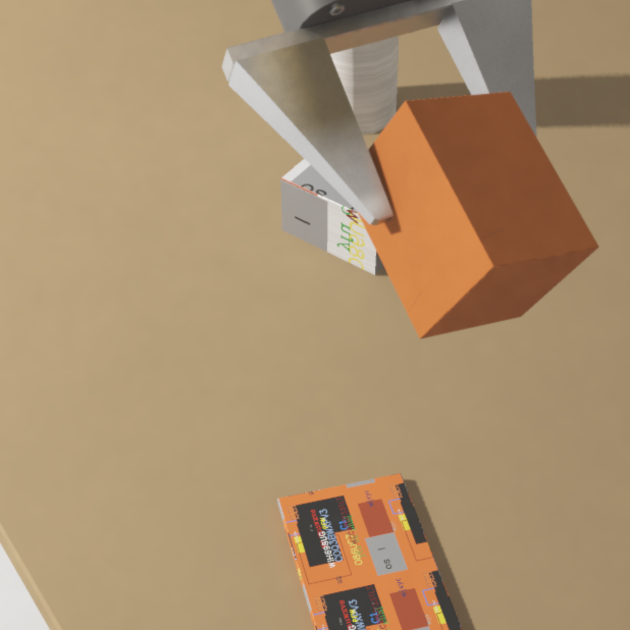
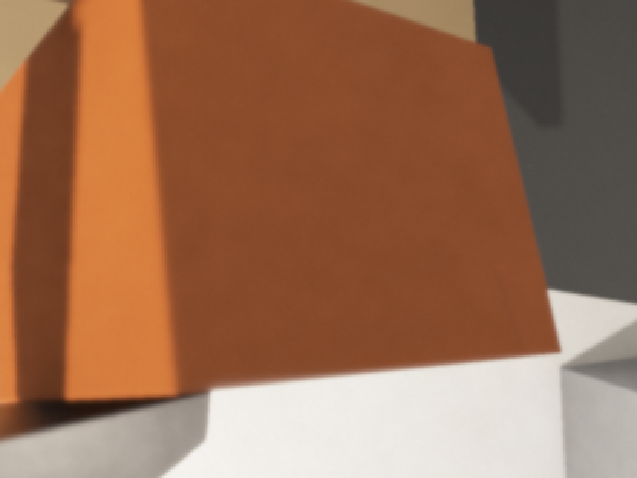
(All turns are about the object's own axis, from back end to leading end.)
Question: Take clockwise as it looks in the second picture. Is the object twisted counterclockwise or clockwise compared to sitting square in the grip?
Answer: counterclockwise
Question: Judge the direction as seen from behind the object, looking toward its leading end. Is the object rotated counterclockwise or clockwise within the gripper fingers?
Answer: counterclockwise
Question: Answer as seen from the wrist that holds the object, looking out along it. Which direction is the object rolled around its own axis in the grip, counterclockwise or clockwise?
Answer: counterclockwise
